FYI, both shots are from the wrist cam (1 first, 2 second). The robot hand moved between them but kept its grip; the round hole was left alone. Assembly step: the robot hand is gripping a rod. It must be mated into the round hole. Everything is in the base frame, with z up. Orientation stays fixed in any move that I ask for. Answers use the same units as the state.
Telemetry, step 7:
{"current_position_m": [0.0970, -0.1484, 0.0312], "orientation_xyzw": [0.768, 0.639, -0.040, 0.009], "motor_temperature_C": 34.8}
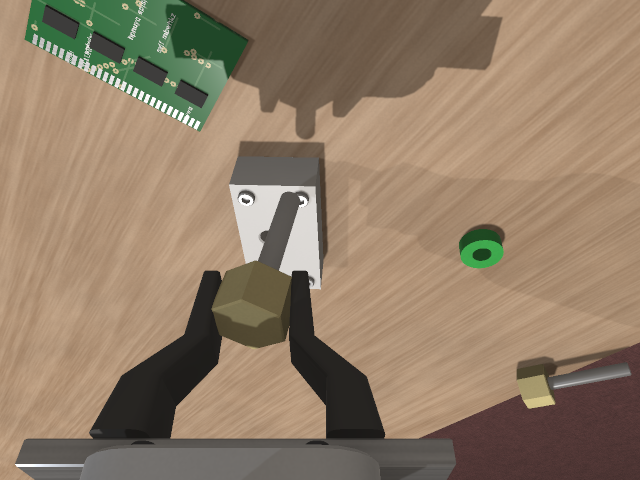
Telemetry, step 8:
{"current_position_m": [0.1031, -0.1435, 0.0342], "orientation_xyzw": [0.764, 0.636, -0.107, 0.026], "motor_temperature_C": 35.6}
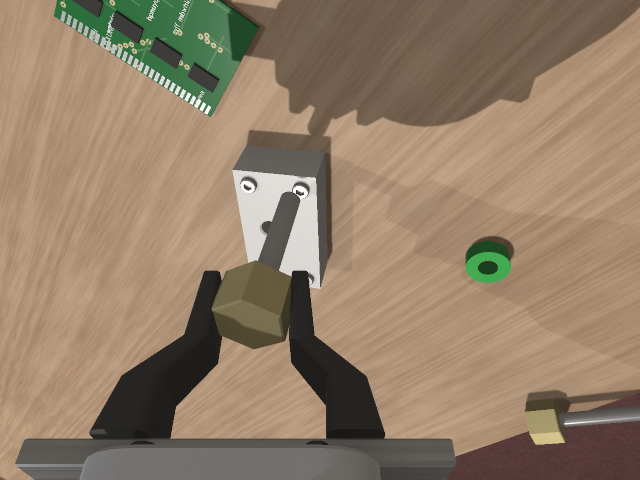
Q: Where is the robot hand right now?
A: [0.1031, -0.1435, 0.0342]
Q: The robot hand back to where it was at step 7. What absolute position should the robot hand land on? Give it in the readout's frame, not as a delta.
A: [0.0970, -0.1484, 0.0312]
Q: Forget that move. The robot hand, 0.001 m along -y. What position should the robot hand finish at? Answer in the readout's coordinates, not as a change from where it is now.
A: [0.1031, -0.1445, 0.0342]
